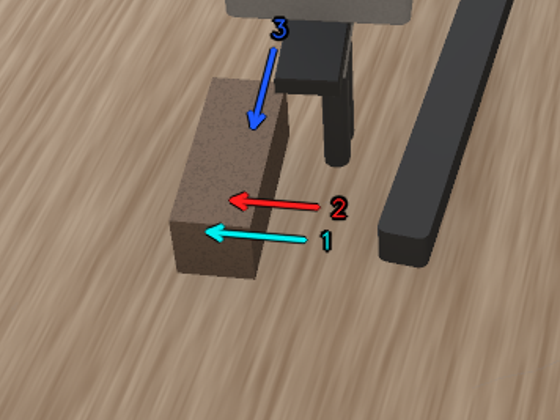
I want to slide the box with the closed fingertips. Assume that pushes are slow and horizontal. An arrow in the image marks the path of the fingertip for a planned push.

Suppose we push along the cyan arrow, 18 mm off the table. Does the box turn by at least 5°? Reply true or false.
true
